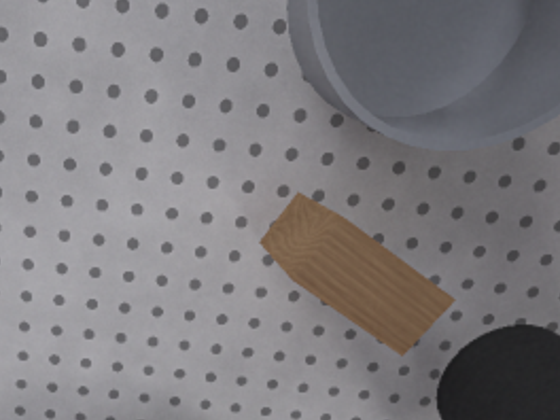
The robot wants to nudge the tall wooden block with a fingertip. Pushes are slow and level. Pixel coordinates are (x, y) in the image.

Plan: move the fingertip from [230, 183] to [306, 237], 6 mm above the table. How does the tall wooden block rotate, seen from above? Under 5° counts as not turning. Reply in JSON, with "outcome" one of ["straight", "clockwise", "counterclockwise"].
{"outcome": "straight"}
